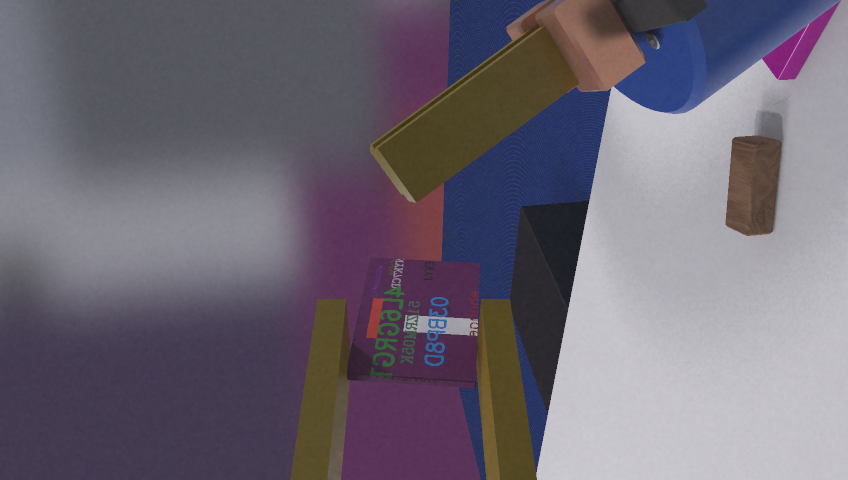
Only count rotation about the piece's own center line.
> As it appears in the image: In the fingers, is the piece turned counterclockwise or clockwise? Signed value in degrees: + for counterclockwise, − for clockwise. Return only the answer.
1
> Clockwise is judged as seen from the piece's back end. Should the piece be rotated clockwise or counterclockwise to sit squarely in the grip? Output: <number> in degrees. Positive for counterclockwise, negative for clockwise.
-1
